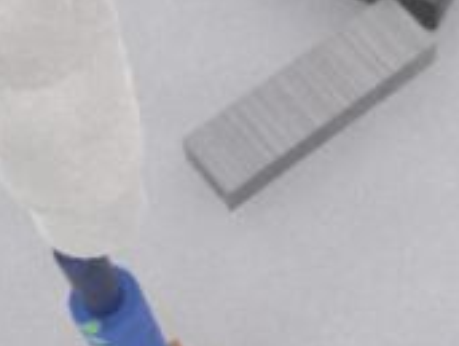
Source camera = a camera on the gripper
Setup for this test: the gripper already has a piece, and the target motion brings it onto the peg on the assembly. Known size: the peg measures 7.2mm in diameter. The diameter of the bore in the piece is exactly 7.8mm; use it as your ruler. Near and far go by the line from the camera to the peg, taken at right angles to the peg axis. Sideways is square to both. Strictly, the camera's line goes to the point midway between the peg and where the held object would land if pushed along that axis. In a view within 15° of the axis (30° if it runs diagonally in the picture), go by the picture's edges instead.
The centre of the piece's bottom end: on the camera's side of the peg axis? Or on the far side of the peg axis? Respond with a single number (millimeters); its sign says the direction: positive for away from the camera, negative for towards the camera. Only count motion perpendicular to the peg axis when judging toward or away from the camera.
-4.5
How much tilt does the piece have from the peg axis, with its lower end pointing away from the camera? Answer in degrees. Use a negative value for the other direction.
1.9
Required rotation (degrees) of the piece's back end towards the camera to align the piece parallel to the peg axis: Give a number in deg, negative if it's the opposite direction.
-1.9
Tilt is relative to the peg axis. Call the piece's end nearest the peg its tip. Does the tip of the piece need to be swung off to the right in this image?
Yes.
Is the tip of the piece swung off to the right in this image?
No.
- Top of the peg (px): (75, 246)
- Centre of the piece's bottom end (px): (90, 207)
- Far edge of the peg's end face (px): (67, 230)
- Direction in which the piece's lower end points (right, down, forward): [-0.05, 0.48, 0.88]
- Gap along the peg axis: 18.9 mm
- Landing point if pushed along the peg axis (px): (114, 256)
